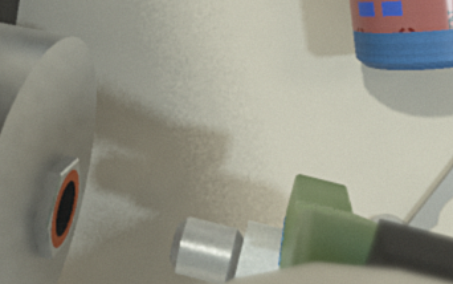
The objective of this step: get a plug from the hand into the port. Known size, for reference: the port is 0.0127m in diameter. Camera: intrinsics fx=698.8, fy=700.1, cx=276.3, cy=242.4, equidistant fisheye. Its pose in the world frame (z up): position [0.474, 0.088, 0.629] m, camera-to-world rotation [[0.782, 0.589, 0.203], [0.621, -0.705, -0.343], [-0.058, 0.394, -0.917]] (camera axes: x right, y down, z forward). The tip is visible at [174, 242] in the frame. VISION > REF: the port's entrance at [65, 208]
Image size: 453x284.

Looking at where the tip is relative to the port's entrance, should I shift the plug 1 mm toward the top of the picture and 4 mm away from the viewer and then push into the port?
Yes. It's already straight, so go ahead.
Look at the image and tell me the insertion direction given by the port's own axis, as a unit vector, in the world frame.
[-0.91, -0.42, 0.00]
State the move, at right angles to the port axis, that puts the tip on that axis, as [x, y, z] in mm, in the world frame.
[0.1, -0.3, -4.2]
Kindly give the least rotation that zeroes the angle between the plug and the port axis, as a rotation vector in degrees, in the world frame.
[0, 0, 0]
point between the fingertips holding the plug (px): [300, 259]
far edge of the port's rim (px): [72, 210]
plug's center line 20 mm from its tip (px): [267, 265]
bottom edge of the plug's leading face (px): [169, 262]
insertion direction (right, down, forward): [-0.97, -0.24, -0.04]
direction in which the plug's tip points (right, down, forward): [-0.97, -0.24, -0.04]
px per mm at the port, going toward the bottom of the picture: 4.6
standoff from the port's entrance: 26 mm
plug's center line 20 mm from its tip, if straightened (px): [267, 265]
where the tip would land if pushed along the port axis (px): [59, 214]
